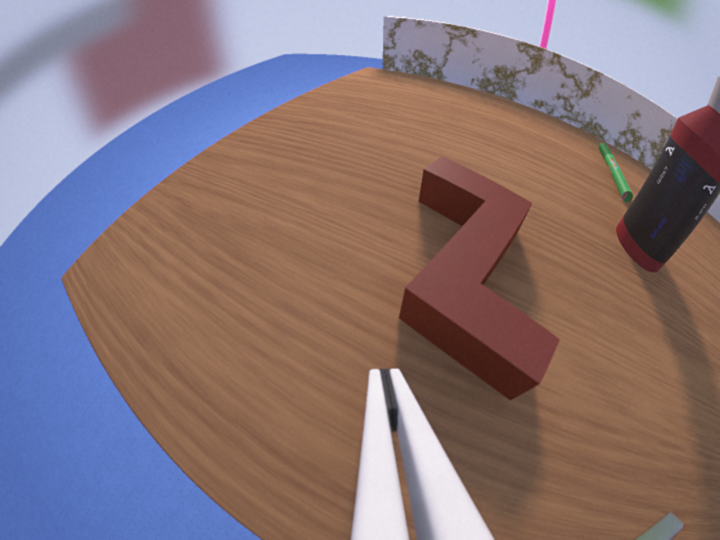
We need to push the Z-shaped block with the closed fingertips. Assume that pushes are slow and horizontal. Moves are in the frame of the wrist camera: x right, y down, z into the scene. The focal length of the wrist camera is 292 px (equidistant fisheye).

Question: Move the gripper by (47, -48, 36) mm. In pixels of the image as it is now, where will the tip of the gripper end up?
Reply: (460, 271)

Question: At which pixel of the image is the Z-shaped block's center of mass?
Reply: (476, 253)

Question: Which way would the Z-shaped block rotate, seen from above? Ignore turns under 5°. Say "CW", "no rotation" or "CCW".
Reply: no rotation

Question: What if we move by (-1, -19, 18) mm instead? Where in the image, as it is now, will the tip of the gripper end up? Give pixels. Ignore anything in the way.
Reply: (379, 330)

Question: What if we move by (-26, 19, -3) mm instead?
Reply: (327, 417)

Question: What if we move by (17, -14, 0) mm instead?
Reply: (422, 347)

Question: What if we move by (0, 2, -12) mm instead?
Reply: (386, 392)

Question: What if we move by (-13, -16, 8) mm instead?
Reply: (356, 342)
